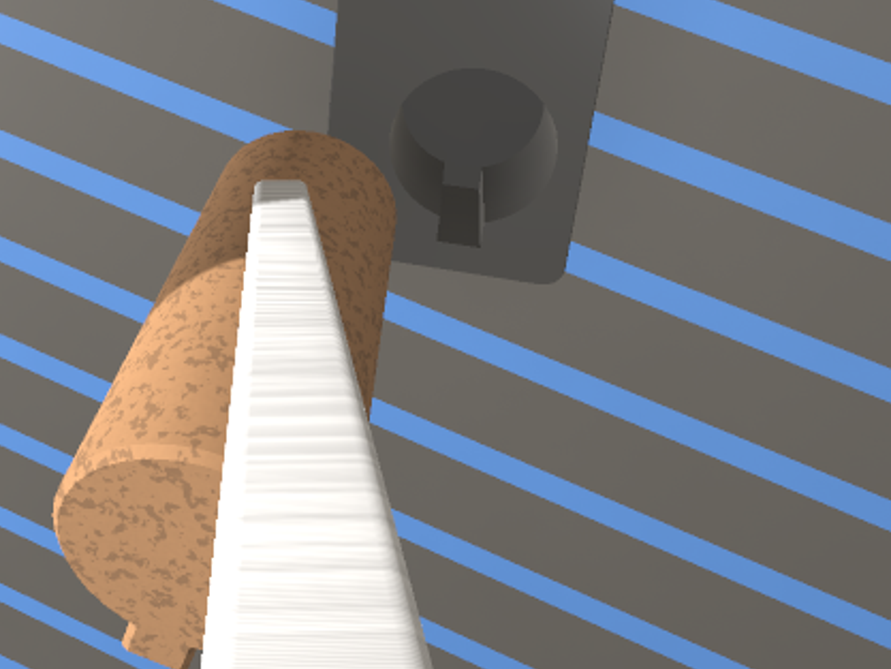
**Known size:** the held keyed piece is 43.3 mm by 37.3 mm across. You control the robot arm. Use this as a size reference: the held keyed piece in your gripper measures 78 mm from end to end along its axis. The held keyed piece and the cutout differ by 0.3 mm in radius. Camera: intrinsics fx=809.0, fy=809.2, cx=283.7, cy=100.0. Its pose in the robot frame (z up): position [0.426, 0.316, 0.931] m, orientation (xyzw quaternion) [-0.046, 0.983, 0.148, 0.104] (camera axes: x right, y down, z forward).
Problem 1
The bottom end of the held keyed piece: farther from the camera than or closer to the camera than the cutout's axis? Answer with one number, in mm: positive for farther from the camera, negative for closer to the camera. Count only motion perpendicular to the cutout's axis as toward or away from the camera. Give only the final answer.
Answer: 10.8
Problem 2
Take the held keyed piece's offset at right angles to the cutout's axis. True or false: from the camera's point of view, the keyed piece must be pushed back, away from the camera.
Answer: False
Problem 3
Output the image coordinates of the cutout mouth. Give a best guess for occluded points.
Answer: [471, 147]
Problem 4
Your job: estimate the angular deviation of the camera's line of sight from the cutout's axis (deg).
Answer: 20 deg
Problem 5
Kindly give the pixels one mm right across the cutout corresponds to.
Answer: 4.4
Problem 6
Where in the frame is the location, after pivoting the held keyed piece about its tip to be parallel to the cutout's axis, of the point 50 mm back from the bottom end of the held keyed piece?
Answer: [241, 344]
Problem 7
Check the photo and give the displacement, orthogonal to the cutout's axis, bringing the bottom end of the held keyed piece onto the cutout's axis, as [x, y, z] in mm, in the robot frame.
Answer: [-32.7, -6.8, 0.0]
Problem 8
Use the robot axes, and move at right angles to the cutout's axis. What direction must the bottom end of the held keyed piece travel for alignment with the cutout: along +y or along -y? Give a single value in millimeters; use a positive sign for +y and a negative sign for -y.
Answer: -6.8
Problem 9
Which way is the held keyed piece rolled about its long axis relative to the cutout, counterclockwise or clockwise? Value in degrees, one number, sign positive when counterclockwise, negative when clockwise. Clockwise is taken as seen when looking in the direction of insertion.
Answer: -15
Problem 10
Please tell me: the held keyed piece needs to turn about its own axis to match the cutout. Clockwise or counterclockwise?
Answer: Counterclockwise
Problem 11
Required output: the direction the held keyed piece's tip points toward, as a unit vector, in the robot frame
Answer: [0.03, -0.16, -0.99]
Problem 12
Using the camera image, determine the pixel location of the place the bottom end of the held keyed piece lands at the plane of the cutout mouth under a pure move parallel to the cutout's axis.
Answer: [330, 156]
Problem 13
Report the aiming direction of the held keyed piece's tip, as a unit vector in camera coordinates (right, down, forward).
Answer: [0.20, -0.43, 0.88]
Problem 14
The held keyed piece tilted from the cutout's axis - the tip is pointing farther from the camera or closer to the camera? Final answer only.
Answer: Closer
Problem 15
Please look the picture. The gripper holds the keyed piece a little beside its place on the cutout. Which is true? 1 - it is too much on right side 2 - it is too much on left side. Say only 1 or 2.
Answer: 2
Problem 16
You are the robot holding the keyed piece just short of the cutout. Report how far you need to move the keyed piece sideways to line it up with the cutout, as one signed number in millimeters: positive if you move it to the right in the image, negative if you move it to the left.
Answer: +31.6 mm
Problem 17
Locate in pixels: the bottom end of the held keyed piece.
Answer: [305, 207]
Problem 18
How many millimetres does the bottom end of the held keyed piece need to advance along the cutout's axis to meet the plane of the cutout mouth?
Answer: 30.9 mm
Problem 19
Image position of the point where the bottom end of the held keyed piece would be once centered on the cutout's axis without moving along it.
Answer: [471, 200]
